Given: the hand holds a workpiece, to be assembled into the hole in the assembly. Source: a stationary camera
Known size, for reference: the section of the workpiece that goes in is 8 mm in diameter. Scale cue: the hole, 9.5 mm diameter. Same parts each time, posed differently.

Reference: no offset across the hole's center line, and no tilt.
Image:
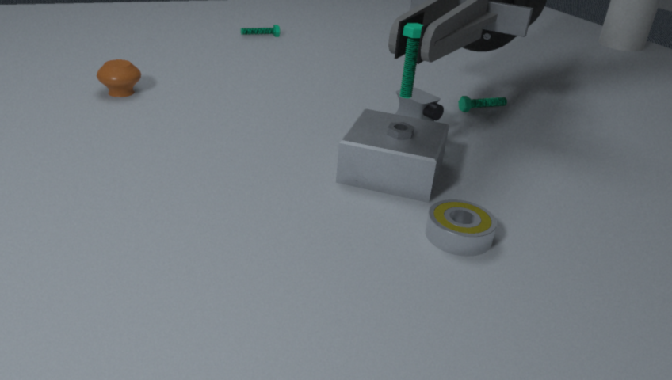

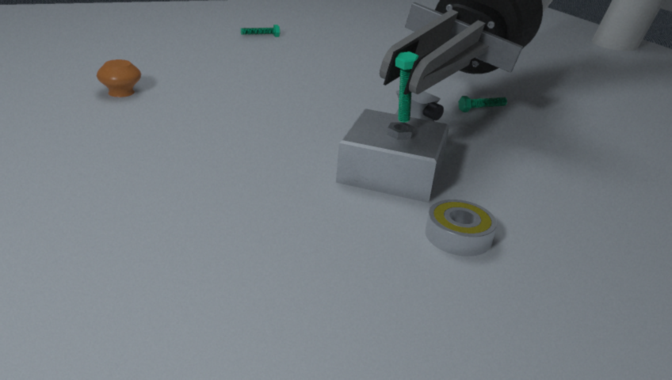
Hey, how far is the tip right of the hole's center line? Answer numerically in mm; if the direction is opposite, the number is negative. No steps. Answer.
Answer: 1
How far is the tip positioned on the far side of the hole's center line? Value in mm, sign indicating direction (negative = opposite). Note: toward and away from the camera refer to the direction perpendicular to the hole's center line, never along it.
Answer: 4
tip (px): x=404, y=119
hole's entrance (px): x=401, y=127
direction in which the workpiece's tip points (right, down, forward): [0.03, 0.79, 0.61]

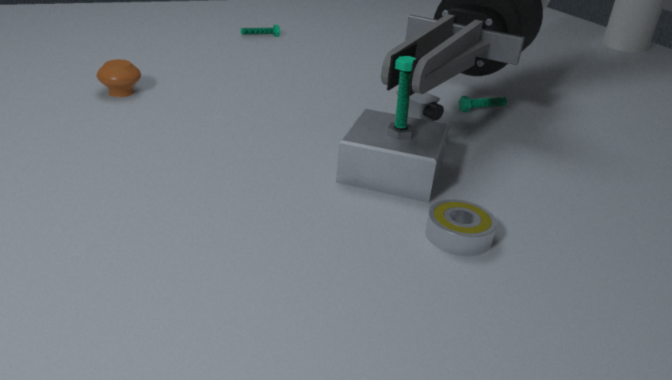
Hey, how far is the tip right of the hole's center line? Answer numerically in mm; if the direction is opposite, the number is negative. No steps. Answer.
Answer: 0
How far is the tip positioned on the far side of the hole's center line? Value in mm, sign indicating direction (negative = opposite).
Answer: 0
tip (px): x=400, y=125
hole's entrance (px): x=401, y=127
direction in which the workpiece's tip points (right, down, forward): [-0.03, 0.87, 0.50]

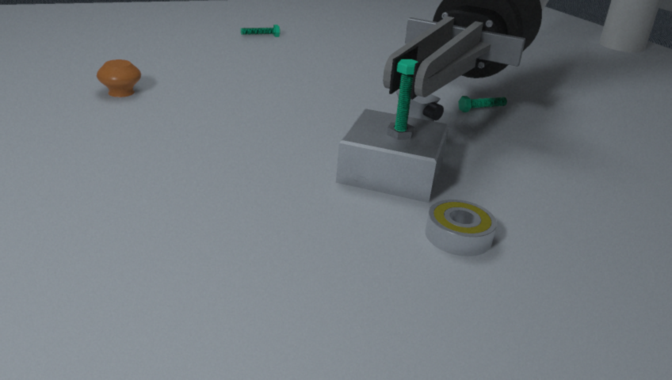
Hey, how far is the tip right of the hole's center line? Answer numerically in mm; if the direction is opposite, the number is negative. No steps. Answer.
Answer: 0
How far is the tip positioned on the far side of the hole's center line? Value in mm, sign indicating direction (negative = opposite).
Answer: -4
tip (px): x=400, y=129
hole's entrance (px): x=401, y=127
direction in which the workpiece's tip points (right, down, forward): [-0.06, 0.86, 0.51]

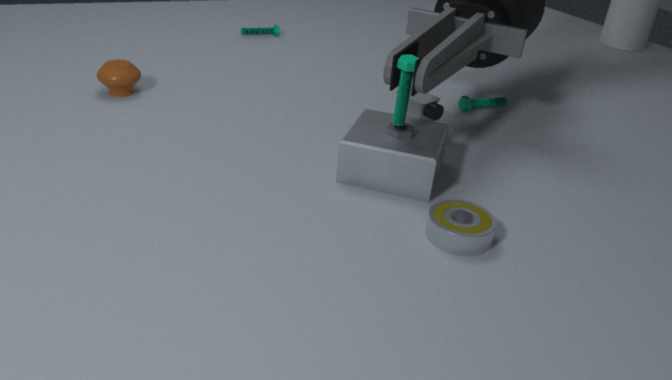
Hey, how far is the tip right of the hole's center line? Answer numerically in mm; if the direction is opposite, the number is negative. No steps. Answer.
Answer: -2
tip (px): x=398, y=122
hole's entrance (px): x=401, y=127
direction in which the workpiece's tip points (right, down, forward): [-0.09, 0.80, 0.59]

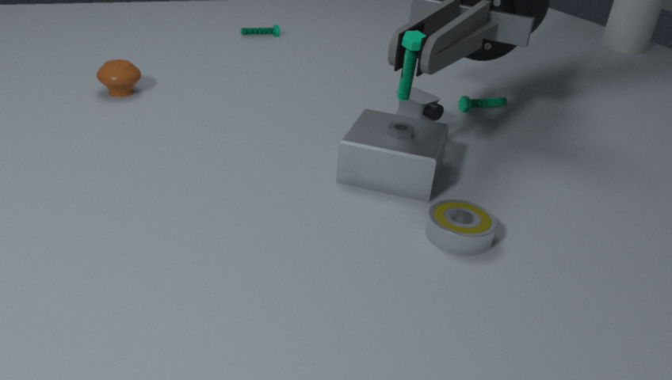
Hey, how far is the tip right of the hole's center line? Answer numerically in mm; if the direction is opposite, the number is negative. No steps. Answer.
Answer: -2
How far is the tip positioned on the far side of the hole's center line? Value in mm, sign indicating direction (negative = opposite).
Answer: 1
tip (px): x=403, y=97
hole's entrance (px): x=401, y=127
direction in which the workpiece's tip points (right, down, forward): [-0.07, 0.67, 0.74]

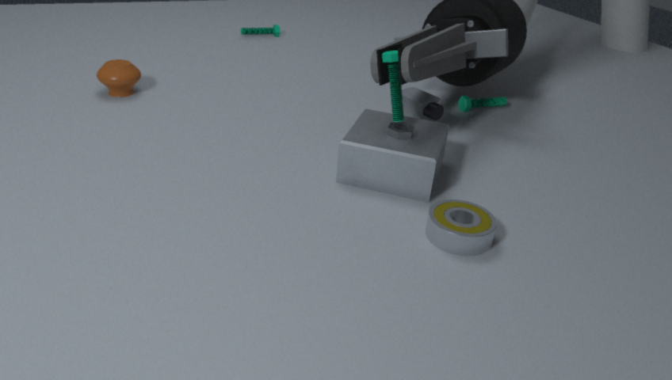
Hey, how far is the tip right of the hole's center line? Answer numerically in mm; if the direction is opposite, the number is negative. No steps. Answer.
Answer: -2
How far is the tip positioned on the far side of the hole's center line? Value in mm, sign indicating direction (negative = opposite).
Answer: 3
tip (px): x=398, y=120
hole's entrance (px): x=401, y=127
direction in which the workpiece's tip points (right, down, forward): [0.11, 0.94, 0.31]

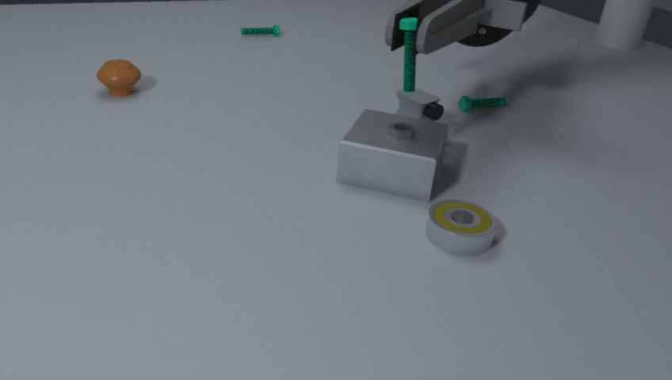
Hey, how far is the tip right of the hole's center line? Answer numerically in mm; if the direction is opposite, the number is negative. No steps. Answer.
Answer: 2
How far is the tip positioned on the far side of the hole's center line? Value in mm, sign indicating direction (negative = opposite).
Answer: 4
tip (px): x=408, y=91
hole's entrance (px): x=401, y=127
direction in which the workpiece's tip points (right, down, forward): [0.02, 0.92, 0.40]
